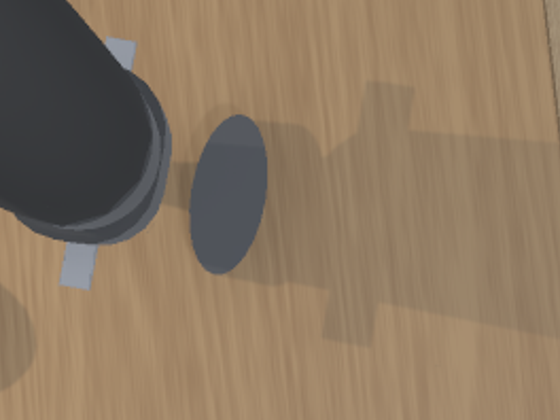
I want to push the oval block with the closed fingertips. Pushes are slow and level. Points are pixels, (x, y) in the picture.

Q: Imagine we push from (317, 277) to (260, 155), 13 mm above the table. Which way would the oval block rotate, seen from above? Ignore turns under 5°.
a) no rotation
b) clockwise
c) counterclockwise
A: c
